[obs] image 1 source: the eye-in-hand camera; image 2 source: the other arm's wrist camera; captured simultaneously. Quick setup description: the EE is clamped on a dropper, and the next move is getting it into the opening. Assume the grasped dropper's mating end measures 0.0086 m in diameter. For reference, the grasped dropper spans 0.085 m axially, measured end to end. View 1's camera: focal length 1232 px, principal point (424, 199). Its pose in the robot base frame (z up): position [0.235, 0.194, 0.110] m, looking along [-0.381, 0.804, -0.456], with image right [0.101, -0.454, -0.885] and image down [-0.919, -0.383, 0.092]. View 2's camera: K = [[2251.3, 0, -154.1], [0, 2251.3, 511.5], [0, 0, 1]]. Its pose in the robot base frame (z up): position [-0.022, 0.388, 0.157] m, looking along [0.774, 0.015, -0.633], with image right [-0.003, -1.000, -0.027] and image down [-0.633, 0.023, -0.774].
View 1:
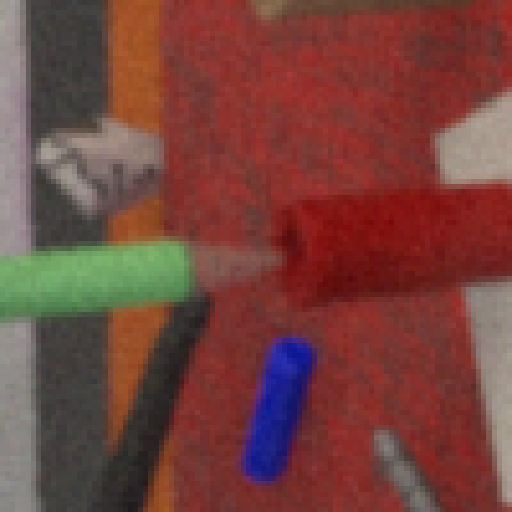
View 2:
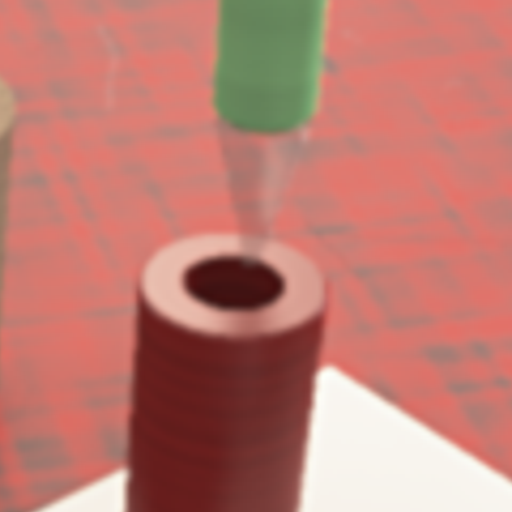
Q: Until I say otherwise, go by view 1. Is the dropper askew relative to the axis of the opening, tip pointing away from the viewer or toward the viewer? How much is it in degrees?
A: 1° toward
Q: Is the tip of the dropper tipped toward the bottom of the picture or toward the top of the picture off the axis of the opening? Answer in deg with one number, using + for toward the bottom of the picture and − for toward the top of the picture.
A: +1
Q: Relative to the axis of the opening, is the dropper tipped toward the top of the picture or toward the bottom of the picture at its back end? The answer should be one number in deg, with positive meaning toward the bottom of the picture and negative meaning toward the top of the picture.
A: -1
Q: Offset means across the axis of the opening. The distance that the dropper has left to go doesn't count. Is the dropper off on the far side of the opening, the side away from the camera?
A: No
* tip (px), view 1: (281, 259)
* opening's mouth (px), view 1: (291, 255)
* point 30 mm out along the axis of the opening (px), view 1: (99, 279)
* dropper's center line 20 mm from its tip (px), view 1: (153, 273)
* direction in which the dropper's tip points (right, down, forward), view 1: [0.89, -0.08, 0.44]
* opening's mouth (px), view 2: (233, 282)
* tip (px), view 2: (252, 259)
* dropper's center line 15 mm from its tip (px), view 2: (263, 114)
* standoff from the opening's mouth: 2 mm
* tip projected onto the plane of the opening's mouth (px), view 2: (250, 280)
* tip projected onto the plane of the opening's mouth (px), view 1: (295, 257)
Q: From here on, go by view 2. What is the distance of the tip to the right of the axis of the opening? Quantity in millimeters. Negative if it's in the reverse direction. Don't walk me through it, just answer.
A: +1
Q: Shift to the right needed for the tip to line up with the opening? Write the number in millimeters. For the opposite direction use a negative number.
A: -1
